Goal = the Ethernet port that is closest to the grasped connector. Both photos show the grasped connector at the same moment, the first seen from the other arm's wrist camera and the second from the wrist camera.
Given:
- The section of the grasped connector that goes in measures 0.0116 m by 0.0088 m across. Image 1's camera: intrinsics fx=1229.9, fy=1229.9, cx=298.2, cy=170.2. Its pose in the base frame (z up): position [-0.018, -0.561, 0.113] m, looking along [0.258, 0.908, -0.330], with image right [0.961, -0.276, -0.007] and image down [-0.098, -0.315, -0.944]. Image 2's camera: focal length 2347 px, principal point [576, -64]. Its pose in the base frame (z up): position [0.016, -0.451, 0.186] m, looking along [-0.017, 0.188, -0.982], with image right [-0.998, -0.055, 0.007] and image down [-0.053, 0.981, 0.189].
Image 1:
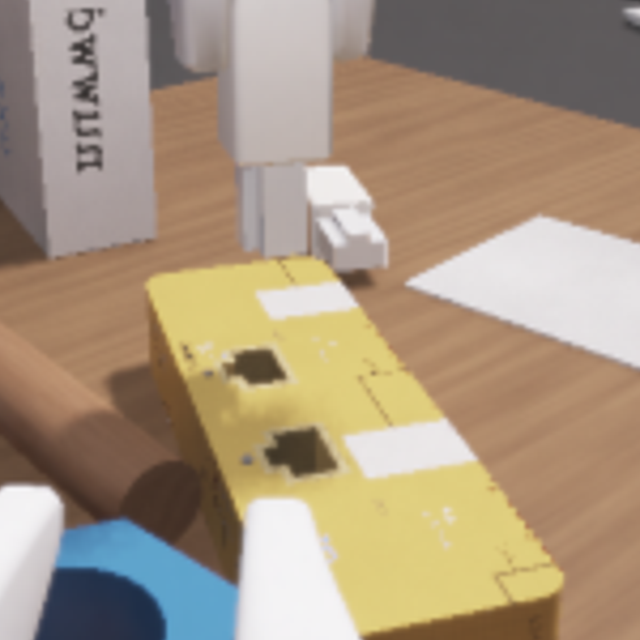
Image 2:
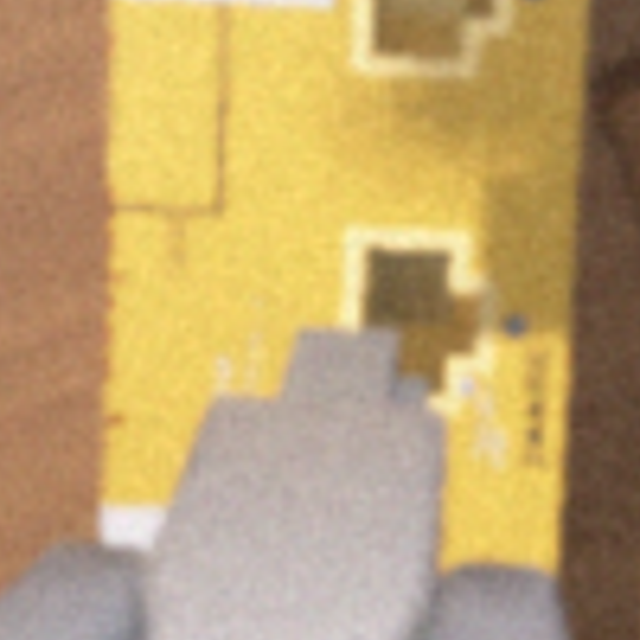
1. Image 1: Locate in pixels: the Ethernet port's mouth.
[259, 366]
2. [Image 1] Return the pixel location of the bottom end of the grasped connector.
[275, 242]
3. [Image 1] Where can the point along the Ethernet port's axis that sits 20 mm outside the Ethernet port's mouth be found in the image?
[257, 252]
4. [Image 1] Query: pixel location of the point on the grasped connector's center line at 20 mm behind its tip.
[273, 118]
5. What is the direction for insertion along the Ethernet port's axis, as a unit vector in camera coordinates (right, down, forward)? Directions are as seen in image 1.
[0.01, 0.94, 0.33]
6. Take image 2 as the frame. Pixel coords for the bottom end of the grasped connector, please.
[346, 409]
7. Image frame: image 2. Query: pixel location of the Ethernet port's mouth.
[404, 321]
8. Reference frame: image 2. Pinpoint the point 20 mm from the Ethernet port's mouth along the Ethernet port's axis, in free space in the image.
[385, 425]
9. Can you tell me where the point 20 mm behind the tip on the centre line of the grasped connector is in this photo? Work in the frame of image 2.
[315, 543]
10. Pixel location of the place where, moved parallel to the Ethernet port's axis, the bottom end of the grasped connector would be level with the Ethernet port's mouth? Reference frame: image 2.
[371, 297]
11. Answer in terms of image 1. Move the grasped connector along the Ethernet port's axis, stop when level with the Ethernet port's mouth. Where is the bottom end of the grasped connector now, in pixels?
[277, 369]
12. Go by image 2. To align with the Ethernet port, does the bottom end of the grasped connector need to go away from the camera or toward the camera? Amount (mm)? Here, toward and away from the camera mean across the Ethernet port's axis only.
away, 1.4 mm
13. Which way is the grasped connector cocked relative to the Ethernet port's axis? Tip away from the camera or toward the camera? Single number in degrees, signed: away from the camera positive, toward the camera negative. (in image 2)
0
